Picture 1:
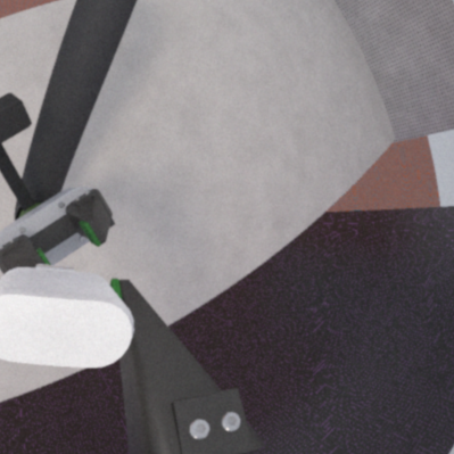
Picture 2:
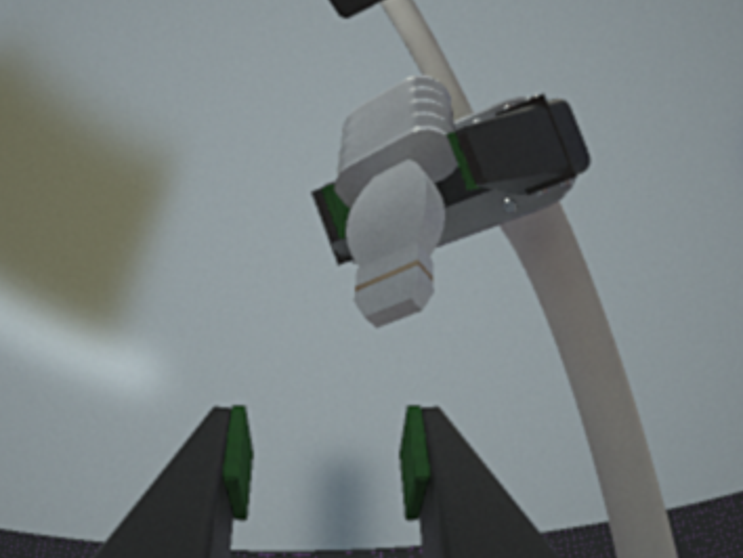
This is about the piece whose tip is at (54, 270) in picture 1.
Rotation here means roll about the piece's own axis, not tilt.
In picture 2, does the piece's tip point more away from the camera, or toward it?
toward
